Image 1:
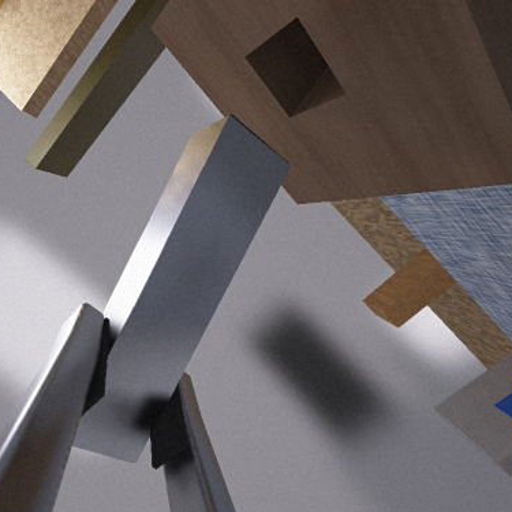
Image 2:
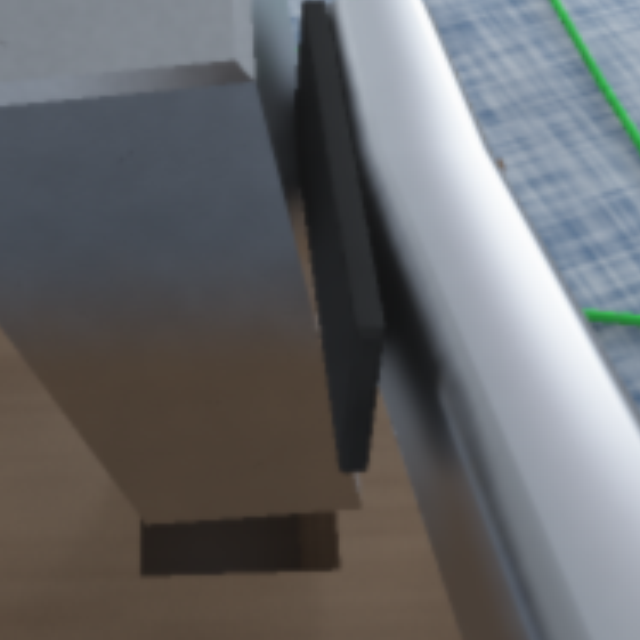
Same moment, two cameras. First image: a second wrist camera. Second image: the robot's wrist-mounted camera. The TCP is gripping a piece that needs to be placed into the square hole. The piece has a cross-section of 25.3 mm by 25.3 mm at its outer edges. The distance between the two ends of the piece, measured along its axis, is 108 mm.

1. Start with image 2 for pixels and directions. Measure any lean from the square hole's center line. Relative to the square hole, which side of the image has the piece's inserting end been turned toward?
Right

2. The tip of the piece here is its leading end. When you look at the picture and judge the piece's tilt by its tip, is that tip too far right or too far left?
The tip is too far right.

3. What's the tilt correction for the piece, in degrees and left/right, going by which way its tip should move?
11° left
